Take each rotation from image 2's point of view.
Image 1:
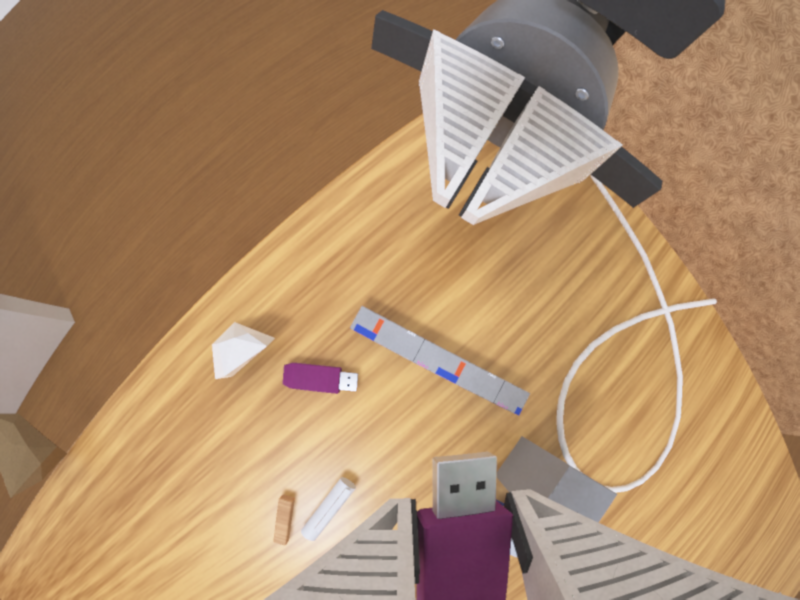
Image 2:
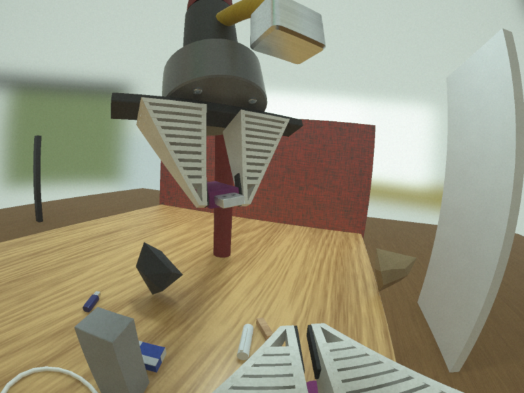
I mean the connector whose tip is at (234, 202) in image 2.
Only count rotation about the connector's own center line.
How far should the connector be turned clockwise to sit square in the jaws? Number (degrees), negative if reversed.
9
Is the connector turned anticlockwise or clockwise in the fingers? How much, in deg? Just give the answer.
9° anticlockwise
